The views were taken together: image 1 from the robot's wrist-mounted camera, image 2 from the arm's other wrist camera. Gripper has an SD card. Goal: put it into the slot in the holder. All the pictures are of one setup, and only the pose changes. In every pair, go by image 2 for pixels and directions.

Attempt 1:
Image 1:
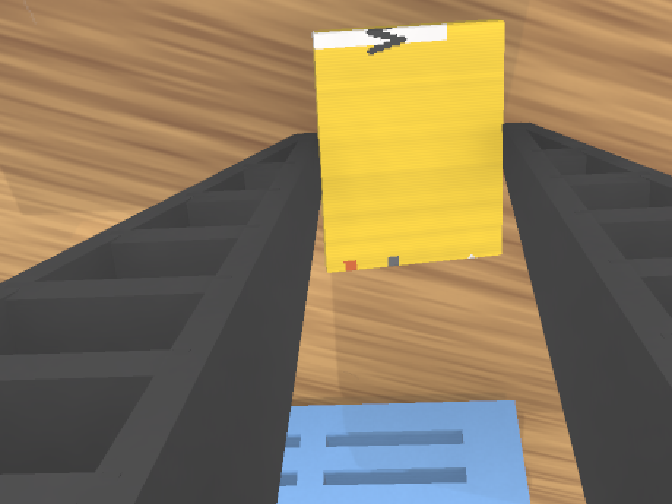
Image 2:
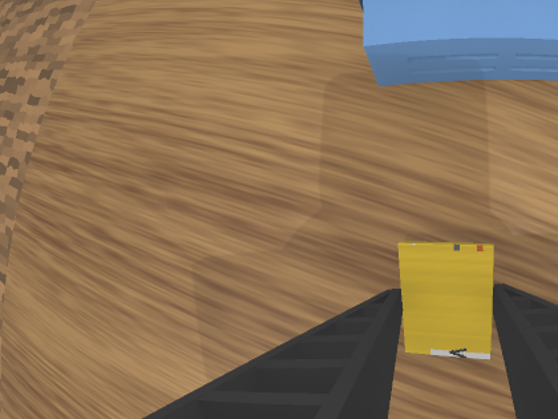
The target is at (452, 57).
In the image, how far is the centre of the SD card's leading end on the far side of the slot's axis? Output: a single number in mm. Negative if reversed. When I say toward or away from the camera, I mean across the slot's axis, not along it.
0.3
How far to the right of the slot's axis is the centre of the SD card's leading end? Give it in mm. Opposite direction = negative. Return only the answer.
-5.3
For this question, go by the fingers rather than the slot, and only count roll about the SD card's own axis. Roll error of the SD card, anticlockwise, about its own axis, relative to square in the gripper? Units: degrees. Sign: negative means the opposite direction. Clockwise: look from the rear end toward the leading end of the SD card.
12
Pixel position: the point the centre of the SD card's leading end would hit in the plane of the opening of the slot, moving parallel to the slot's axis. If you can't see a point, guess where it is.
(433, 59)

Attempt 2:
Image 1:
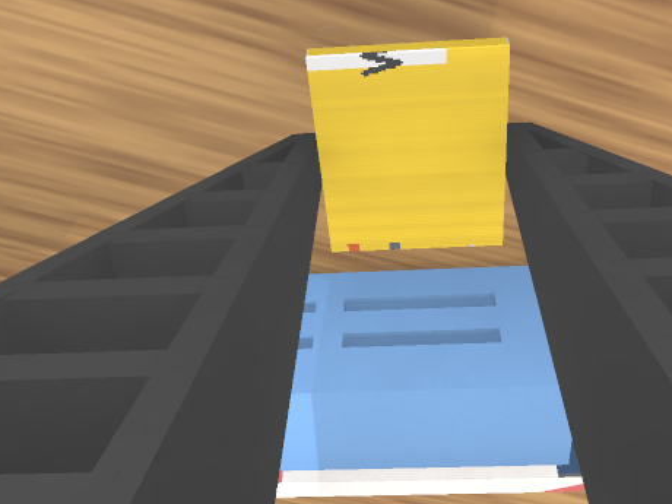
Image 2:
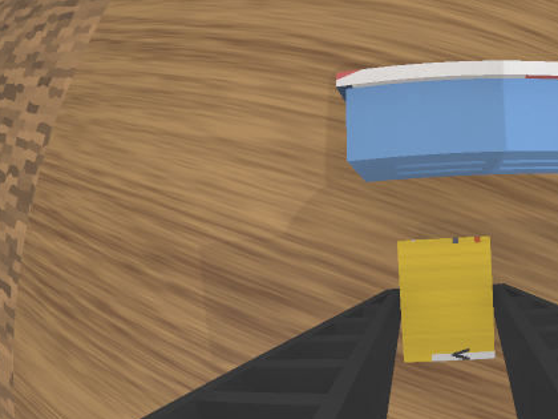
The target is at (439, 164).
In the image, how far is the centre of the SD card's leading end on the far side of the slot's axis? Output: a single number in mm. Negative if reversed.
0.0
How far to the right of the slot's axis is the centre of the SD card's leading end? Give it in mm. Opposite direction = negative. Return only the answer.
0.0
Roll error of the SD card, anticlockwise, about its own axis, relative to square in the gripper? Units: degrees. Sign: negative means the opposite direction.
0
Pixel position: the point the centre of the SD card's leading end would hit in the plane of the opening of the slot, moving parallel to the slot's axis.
(439, 164)

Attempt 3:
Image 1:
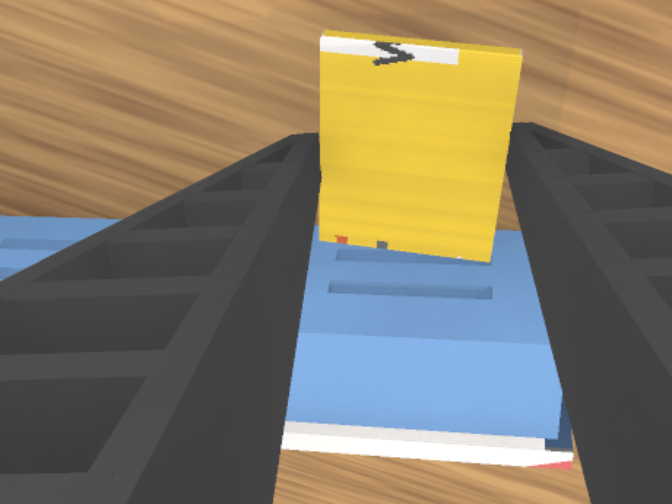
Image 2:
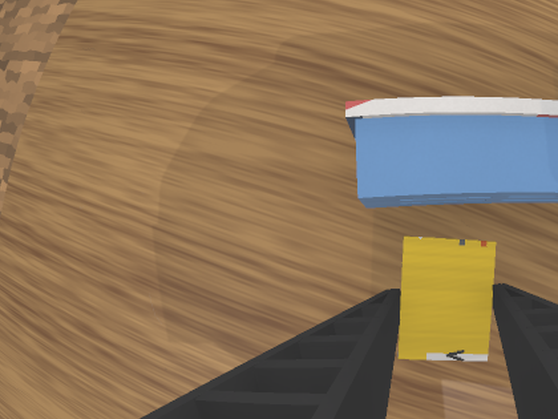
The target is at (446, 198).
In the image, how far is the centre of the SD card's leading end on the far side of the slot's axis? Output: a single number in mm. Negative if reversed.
-3.0
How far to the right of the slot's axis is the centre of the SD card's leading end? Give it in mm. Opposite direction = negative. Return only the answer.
0.4
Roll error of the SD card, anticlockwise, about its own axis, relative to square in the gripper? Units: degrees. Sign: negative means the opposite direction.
-7
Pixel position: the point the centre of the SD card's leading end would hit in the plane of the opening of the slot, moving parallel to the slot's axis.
(447, 197)

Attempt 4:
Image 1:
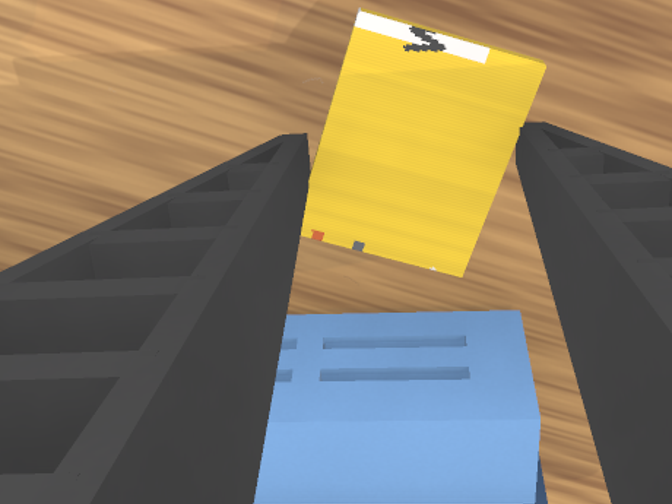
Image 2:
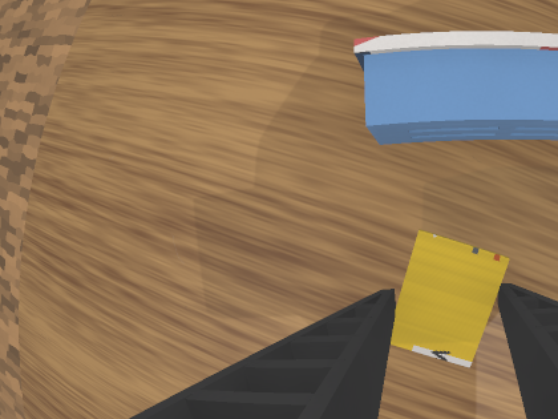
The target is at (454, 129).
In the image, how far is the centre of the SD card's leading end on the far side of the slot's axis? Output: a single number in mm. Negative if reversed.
-7.7
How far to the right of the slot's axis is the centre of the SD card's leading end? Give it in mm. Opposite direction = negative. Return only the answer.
1.3
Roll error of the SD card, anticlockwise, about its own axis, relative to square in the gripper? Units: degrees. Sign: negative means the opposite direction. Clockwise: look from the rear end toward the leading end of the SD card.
1
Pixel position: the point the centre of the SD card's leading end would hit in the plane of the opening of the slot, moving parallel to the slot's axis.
(458, 122)

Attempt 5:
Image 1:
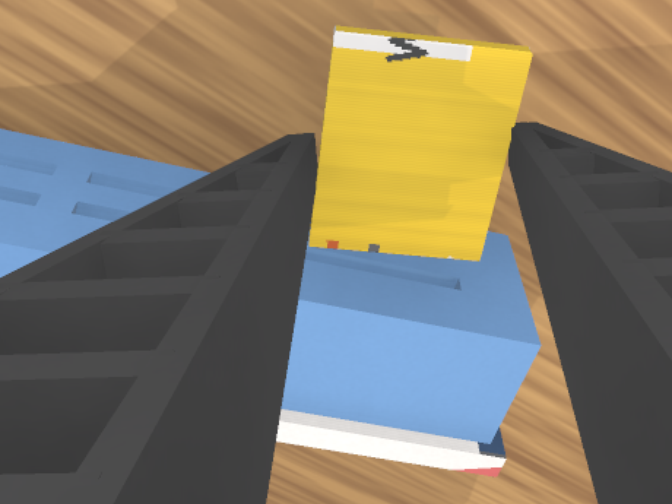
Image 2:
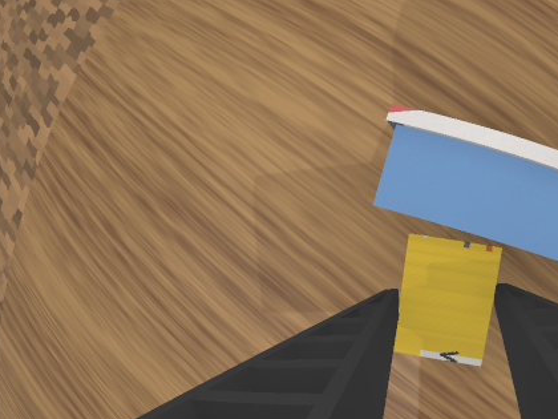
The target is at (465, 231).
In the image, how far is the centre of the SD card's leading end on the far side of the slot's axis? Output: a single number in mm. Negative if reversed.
0.9
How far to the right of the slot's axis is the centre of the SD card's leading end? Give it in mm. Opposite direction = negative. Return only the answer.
-1.8
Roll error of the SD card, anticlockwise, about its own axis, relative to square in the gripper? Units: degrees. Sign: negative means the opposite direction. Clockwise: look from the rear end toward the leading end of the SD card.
3
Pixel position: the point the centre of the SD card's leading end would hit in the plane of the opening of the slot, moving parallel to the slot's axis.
(458, 229)
